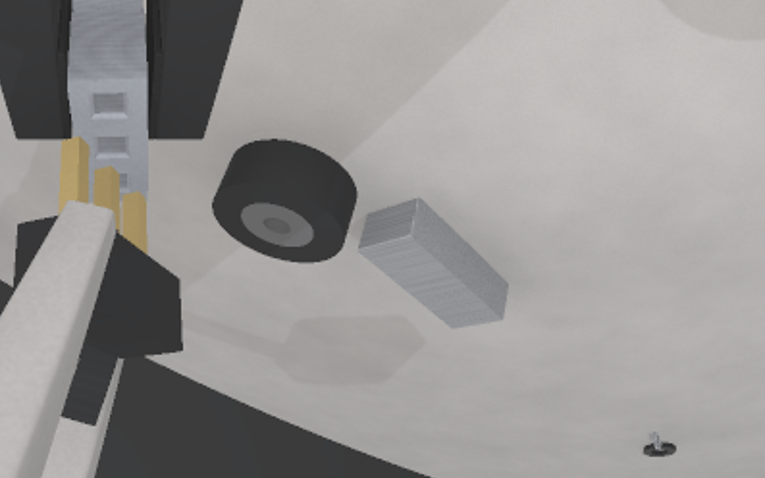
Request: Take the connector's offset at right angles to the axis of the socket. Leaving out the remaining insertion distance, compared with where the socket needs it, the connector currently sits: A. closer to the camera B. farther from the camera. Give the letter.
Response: B
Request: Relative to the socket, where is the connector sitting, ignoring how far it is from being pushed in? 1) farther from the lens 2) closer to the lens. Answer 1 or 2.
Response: 1
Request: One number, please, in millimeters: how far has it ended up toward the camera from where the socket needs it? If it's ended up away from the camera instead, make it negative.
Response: -3 mm
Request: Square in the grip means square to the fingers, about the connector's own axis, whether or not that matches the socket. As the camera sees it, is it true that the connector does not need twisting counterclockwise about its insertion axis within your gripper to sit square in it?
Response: Yes
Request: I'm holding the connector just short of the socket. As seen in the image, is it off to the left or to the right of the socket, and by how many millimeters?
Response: To the left, 1 mm
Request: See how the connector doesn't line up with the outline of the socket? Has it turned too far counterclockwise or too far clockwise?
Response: counterclockwise
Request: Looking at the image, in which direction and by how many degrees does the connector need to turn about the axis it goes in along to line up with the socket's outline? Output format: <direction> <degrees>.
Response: clockwise 24.8
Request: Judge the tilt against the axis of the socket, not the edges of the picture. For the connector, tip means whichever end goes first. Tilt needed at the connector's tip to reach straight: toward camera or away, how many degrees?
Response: Away, 7.3°
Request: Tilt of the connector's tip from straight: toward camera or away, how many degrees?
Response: Toward, 7.3°
